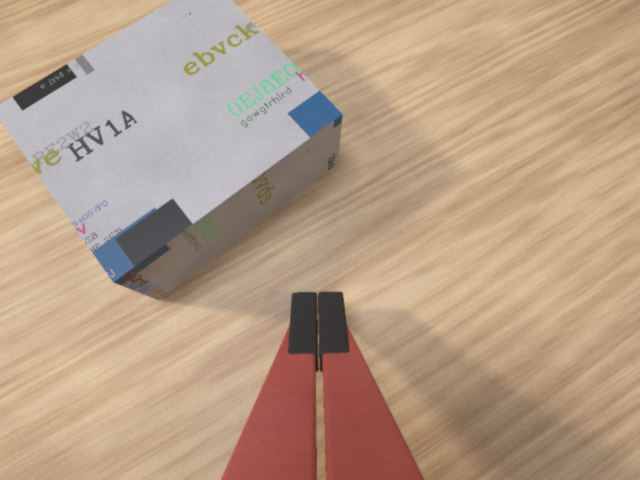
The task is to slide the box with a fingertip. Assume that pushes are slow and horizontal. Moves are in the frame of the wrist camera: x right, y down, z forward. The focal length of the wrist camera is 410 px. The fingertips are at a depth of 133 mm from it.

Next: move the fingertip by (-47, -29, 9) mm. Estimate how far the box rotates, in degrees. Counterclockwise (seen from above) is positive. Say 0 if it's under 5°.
-17
